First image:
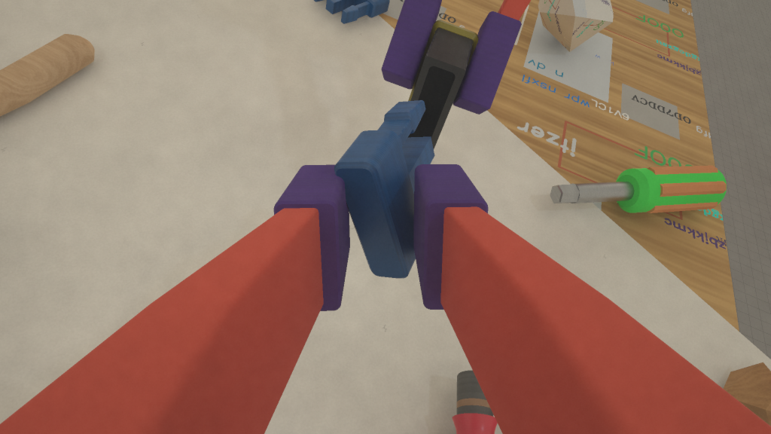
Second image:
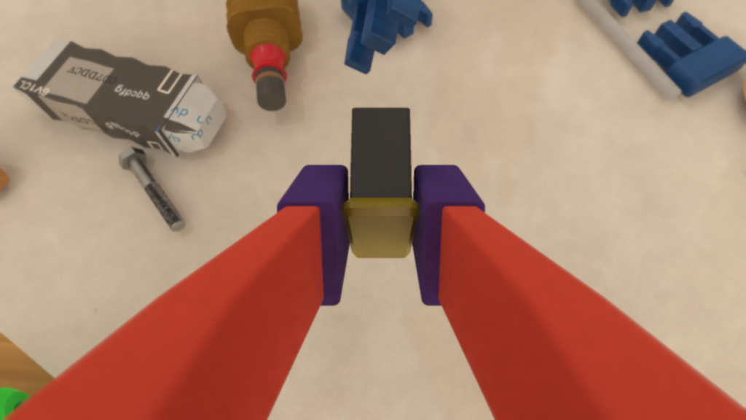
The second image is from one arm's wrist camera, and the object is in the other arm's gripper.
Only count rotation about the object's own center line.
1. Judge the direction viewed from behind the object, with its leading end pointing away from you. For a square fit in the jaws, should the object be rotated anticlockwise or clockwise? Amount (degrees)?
15 degrees clockwise
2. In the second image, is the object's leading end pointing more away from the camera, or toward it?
Toward
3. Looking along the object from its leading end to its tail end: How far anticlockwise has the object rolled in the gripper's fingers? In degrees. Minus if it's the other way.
-15
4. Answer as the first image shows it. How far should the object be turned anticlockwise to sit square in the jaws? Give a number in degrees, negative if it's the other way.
-15
